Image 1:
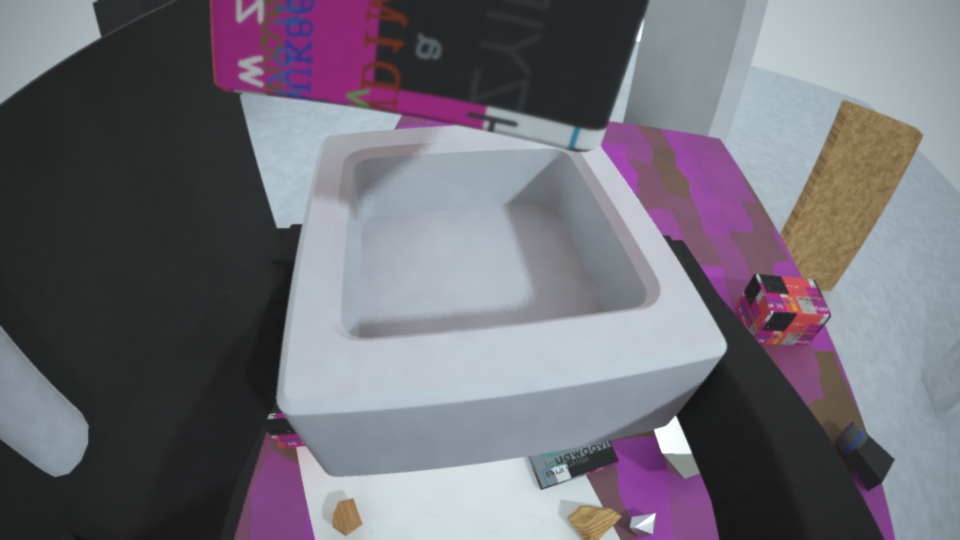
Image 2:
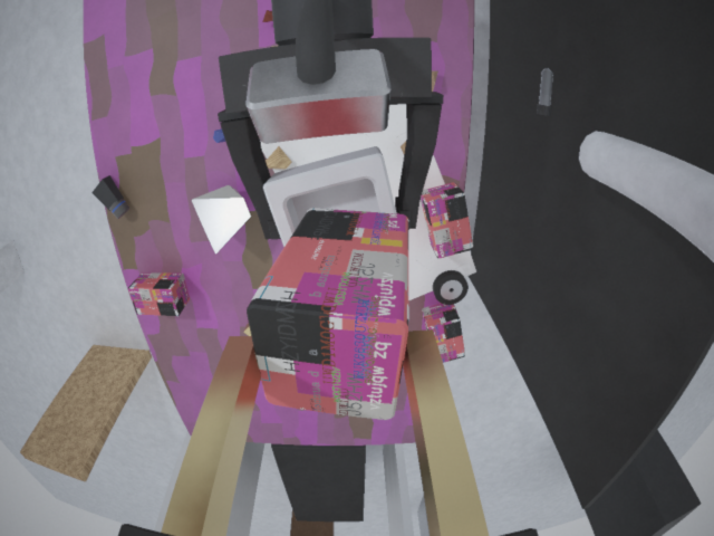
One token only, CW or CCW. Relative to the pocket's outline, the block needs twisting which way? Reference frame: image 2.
CCW
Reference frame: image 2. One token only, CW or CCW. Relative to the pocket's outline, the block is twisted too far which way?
CW
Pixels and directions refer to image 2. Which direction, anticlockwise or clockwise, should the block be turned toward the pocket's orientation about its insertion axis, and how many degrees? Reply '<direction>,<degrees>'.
anticlockwise,16
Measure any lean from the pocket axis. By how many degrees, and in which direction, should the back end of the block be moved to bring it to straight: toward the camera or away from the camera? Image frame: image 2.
3°, toward the camera
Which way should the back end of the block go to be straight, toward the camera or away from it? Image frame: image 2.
Toward the camera, by 3°.
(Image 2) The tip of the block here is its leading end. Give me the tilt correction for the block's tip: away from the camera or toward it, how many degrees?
Away from the camera, 3°
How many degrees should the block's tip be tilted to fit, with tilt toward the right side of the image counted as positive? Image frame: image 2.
-8°
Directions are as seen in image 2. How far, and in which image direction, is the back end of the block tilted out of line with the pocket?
8° to the left
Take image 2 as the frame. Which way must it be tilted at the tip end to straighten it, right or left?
left
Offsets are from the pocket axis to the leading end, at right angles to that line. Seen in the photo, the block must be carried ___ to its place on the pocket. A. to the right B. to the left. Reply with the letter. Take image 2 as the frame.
B
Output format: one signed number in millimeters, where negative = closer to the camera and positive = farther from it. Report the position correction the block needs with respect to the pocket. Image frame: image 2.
-2.3
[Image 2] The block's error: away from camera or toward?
Away from the camera.
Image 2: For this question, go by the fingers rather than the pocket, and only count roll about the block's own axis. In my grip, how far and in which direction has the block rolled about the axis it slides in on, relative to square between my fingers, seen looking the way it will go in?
4° clockwise
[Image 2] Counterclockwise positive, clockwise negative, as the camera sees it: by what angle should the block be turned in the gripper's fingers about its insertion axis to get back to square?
4°
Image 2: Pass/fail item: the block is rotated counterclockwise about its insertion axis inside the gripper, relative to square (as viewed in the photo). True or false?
False
